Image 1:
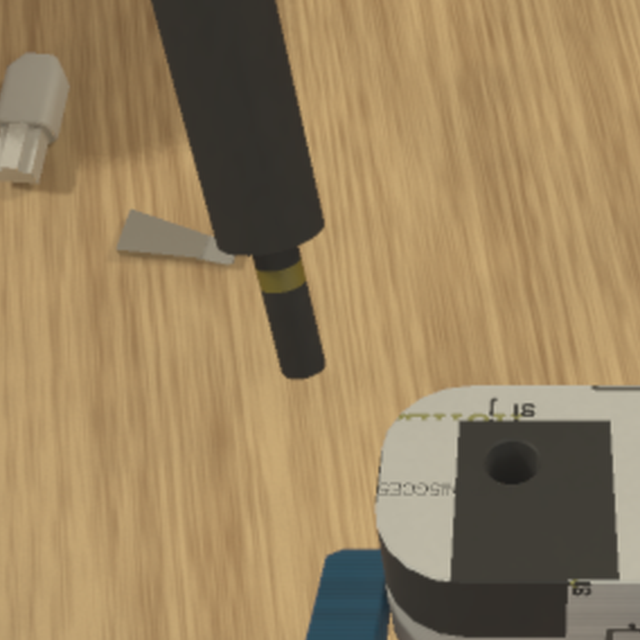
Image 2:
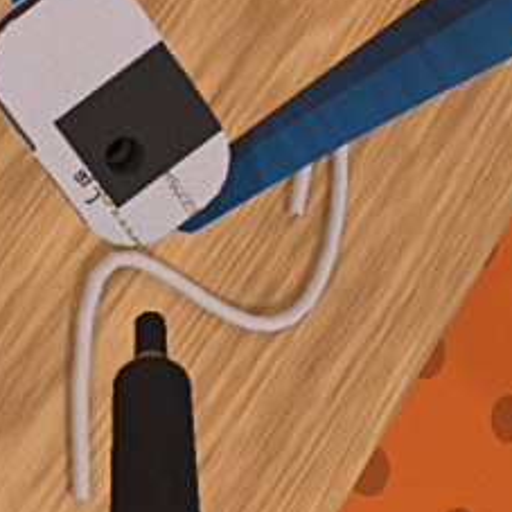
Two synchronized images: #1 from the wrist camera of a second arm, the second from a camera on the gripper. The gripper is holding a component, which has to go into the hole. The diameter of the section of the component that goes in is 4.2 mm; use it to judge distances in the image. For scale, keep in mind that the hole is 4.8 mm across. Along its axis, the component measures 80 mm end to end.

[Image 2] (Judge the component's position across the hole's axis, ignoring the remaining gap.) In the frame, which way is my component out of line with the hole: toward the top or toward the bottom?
bottom
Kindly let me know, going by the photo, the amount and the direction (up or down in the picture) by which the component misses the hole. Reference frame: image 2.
Down, 22 mm
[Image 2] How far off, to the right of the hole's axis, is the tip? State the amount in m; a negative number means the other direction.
0.003
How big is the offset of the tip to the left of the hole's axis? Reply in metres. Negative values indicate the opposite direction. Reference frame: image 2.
-0.003
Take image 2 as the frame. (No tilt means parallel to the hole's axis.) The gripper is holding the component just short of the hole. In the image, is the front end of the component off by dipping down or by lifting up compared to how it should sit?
up
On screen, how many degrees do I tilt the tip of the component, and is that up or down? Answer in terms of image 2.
16.5°, down
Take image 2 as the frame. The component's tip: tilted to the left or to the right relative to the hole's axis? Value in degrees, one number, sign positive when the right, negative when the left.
10.8
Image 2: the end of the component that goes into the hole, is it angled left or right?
right
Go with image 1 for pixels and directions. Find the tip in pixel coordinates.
[304, 369]
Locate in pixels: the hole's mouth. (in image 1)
[512, 461]
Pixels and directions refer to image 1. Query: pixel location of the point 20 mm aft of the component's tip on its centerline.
[254, 167]
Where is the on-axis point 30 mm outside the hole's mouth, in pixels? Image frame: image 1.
[506, 198]
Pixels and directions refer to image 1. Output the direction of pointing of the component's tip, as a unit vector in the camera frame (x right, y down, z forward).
[0.12, 0.88, 0.45]
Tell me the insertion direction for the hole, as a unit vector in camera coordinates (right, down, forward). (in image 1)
[0.00, 0.70, 0.72]
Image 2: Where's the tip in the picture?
[150, 323]
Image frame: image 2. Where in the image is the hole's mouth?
[124, 156]
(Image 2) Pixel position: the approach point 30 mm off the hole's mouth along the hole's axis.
[180, 207]
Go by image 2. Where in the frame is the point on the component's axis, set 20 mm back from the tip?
[152, 419]
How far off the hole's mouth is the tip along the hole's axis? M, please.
0.001 m
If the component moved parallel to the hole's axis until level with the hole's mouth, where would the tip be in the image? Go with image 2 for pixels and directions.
[148, 321]
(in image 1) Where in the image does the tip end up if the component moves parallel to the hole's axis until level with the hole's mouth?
[305, 374]
